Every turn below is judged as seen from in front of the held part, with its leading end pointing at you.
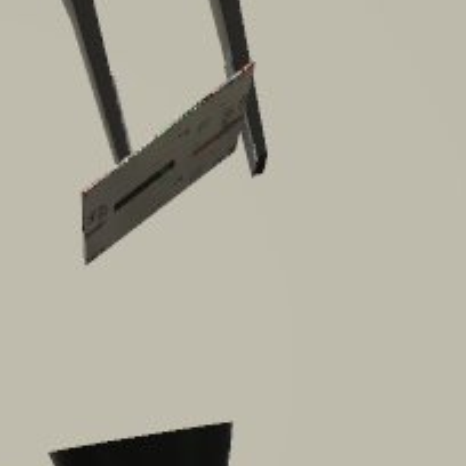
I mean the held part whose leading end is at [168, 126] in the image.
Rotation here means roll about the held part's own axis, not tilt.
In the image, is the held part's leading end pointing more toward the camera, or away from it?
Toward
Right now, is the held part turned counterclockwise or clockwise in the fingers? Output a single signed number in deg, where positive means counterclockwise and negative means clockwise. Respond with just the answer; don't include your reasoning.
25.1
